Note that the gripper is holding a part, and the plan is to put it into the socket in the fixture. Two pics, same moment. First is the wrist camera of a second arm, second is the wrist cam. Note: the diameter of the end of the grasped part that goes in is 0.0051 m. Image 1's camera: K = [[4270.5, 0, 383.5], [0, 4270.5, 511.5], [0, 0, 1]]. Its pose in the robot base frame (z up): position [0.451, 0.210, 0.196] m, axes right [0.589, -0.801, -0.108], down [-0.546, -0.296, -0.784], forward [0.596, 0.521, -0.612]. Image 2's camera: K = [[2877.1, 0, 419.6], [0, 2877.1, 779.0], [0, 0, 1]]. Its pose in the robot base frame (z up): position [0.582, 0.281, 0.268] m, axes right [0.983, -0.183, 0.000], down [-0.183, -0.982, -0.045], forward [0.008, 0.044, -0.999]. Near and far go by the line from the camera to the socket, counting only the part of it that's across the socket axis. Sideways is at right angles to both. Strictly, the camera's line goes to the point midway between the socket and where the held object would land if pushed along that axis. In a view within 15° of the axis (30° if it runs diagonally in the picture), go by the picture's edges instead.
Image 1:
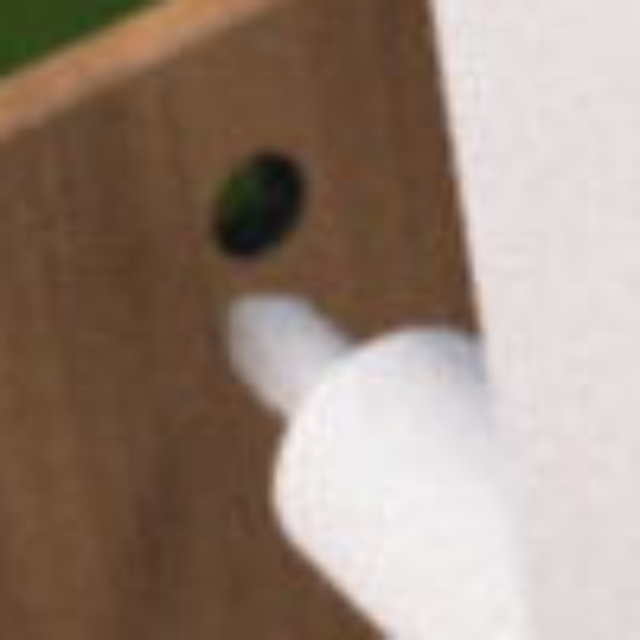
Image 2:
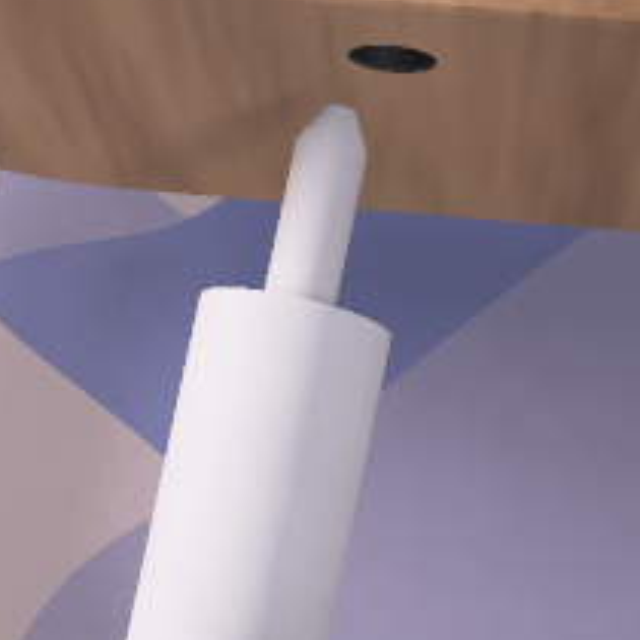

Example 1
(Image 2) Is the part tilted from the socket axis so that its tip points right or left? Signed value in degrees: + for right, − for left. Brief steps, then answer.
Tip at [339, 110]
30 mm back along its center line: [252, 522]
If it were straight, that would be at [303, 529]
The difference has a component of 51.2 px left
At about 14.23 px/mm, that's 51.2 / 14.23 = 3.6 mm
Its tail end leans asin(3.6 / 30) = 7° that way, so its tip points right
Final answer: 7
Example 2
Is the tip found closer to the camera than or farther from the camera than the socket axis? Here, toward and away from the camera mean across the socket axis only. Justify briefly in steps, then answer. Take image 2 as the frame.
Image 2: tip at [339, 110], socket at [392, 59]
Image 1: tip at [246, 316], socket at [258, 207]
Let g be the gap along the axis, d the offset away from image 2's camera, and s the offset to the right in image 2
s ≈ -3.4 mm
In image 2 it looks 3.8 mm out along the axis: 0.96 g + 0.28 d = 3.8
In image 1 it looks 5.2 mm across the axis (down is positive): 0.66 d - 0.75 s = 5.2
Solving: g = 2.8 mm, d = 4.0 mm
Final answer: Farther
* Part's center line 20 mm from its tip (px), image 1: [445, 497]
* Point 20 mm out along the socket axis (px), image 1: [496, 360]
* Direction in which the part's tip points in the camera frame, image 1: [-0.52, -0.48, 0.71]
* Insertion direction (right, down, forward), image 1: [-0.62, -0.43, 0.66]
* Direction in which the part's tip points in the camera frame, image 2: [0.20, -0.98, 0.04]
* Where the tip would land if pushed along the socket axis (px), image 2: [343, 71]
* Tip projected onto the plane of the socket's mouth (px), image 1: [215, 295]
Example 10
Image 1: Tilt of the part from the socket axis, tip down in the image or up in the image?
Up
